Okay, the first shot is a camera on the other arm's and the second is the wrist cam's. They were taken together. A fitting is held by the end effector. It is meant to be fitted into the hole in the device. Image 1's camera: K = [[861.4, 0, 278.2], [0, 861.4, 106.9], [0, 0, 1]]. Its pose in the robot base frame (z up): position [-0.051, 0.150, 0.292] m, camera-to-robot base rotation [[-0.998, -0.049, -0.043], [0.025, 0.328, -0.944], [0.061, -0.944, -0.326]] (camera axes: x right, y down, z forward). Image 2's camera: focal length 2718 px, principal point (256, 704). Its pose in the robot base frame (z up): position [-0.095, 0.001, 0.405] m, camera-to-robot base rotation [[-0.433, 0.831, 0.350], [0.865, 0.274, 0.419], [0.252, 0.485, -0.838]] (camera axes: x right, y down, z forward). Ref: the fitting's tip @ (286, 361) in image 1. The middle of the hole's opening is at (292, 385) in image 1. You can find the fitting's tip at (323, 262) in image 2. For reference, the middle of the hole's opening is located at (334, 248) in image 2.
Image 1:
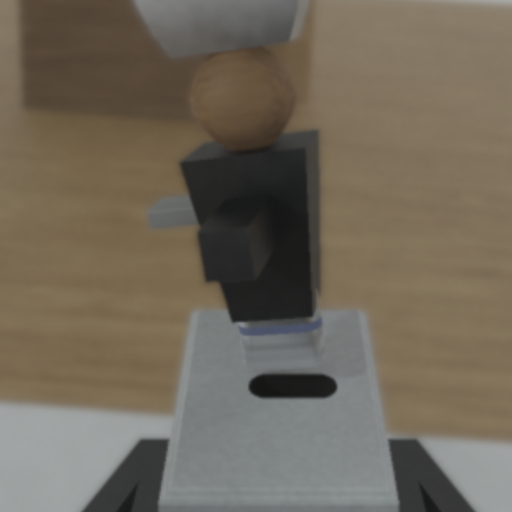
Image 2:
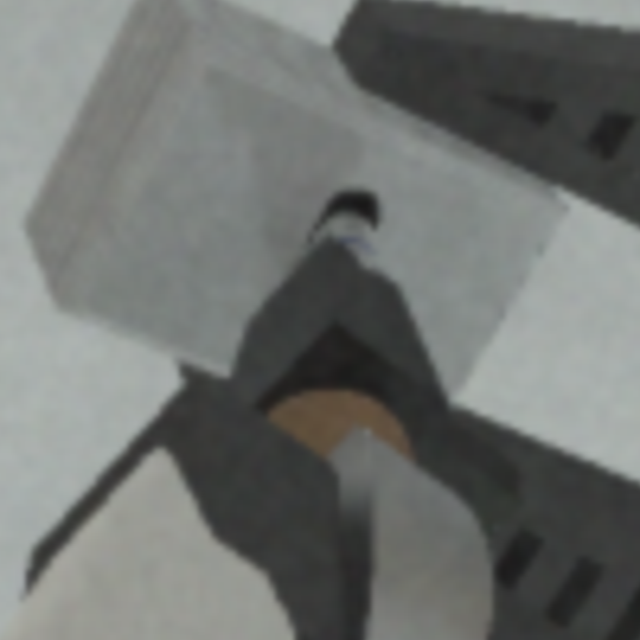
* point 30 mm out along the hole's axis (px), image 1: (294, 111)
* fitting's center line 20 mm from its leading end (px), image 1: (256, 174)
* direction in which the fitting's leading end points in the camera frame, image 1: [0.15, 0.98, 0.14]
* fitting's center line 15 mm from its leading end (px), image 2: (324, 370)
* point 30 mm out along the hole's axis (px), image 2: (461, 449)
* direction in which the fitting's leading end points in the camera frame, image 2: [0.01, -0.58, 0.81]
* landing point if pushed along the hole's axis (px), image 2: (315, 250)
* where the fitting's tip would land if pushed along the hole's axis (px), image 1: (286, 378)

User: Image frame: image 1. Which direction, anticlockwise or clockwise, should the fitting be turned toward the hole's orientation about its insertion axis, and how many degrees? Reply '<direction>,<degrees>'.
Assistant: anticlockwise,10

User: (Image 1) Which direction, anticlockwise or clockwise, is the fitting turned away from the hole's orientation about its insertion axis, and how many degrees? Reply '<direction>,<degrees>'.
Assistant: clockwise,10

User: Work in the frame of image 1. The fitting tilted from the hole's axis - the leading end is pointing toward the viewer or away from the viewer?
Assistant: toward

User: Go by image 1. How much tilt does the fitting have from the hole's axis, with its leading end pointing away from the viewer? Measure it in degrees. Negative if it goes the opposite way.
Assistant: -11

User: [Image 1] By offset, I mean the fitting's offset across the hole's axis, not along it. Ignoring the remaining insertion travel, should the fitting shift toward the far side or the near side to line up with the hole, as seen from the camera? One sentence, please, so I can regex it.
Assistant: It should shift toward the near side.

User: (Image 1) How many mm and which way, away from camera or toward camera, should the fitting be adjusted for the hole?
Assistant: 1.1 mm toward the camera.

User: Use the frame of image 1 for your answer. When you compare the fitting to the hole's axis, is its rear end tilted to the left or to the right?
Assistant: left

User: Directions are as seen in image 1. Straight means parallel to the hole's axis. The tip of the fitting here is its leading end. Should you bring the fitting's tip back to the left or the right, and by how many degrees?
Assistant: The left, 9°

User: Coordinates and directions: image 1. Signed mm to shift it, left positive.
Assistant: -0.7 mm
